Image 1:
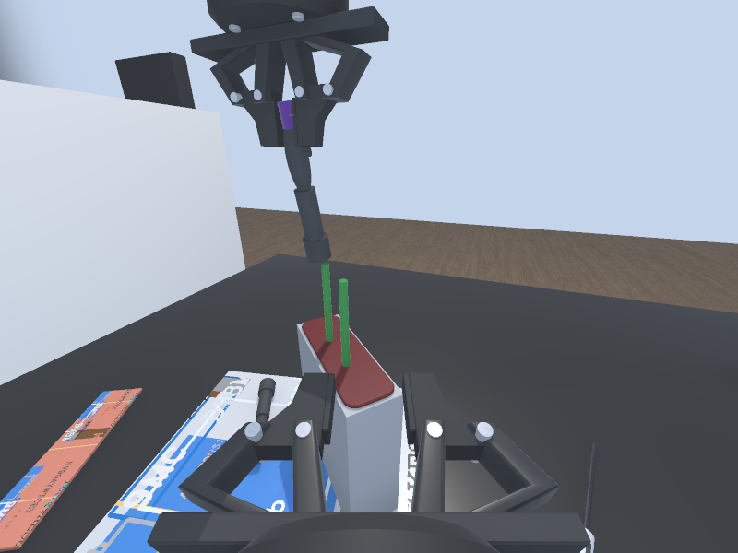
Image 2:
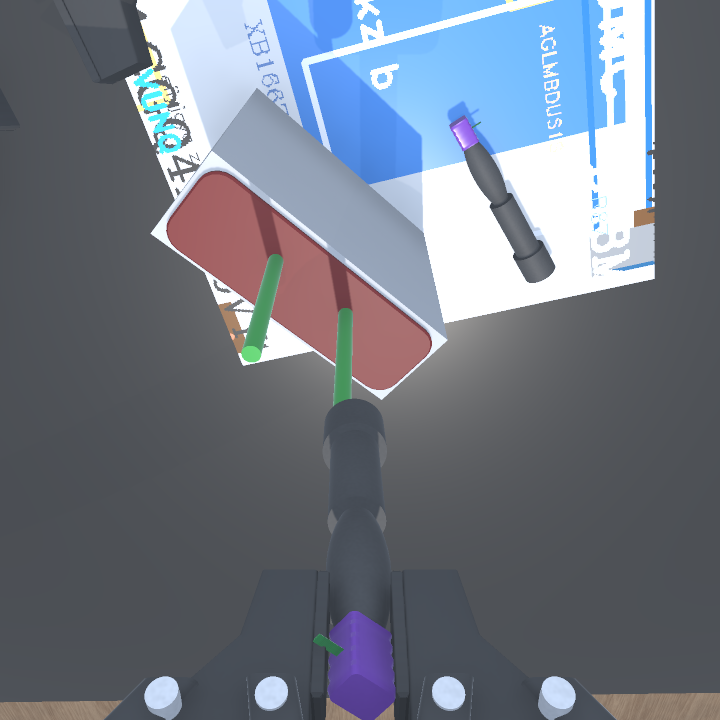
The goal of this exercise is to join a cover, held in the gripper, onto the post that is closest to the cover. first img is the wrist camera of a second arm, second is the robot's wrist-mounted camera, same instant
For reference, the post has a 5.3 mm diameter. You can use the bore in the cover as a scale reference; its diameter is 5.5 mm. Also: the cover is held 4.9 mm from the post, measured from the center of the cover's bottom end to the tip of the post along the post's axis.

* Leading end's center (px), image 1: (319, 256)
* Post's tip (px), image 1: (325, 264)
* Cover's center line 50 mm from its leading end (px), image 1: (302, 181)
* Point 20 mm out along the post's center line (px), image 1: (323, 234)
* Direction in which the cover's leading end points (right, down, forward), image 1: [0.10, 0.83, 0.55]
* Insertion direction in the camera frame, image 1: [0.00, 0.92, 0.38]
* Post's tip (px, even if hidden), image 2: (341, 416)
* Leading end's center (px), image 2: (353, 425)
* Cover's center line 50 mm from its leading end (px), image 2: (357, 534)
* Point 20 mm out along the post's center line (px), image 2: (339, 464)
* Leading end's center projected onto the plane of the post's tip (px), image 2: (354, 414)
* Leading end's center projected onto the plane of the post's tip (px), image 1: (320, 263)

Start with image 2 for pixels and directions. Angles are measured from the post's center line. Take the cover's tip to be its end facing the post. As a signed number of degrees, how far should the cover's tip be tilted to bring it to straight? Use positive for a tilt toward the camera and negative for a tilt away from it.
+12°

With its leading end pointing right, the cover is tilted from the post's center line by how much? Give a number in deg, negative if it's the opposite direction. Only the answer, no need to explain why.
-1

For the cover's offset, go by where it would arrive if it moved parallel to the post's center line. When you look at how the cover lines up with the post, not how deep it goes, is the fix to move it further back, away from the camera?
Yes

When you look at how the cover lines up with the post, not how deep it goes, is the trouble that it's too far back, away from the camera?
No

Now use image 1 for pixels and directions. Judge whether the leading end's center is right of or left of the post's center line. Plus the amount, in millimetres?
Left, 3.3 mm

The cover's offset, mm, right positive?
-3.3 mm

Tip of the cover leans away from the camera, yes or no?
Yes

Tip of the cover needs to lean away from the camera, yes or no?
No
